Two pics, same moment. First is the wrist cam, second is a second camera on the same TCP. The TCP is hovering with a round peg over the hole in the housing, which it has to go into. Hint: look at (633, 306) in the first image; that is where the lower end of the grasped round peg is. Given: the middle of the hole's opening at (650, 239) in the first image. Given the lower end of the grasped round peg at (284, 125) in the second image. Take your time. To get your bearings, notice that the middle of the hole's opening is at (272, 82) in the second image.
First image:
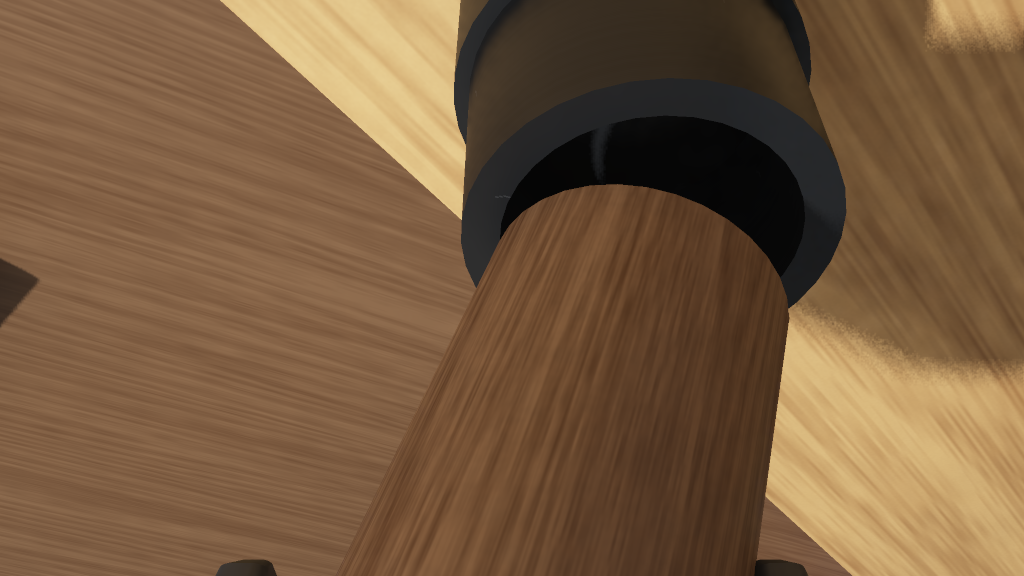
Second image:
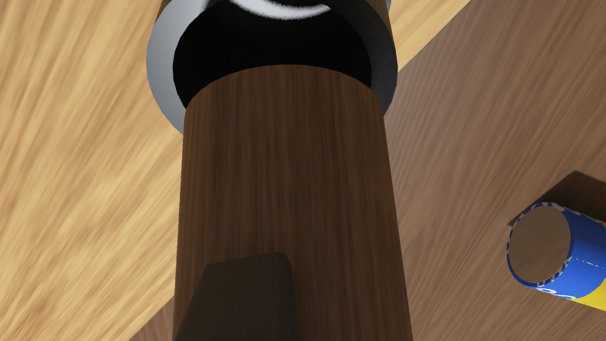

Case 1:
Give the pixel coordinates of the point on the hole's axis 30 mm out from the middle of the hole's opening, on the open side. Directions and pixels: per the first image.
(684, 475)
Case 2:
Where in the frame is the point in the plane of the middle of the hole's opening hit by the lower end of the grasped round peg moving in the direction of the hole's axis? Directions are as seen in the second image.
(285, 91)
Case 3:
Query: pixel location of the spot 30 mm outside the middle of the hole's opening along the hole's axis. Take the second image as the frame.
(264, 224)
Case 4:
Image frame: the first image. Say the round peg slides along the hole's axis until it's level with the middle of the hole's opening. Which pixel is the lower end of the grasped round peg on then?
(627, 249)
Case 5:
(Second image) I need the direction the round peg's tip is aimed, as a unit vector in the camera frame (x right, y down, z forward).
[-0.05, -0.89, 0.44]
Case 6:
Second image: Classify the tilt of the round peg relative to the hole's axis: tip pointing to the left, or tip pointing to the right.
Left
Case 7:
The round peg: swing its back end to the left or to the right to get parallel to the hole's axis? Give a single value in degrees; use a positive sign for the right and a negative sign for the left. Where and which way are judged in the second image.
-4
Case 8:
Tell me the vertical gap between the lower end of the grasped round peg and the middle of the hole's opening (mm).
8.6 mm
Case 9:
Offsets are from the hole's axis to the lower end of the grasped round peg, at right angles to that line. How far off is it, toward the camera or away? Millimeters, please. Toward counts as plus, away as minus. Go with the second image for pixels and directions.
-1.7 mm
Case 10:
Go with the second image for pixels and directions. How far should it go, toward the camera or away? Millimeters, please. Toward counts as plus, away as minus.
+1.7 mm
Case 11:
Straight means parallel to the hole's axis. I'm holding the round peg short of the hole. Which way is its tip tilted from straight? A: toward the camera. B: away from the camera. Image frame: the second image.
A
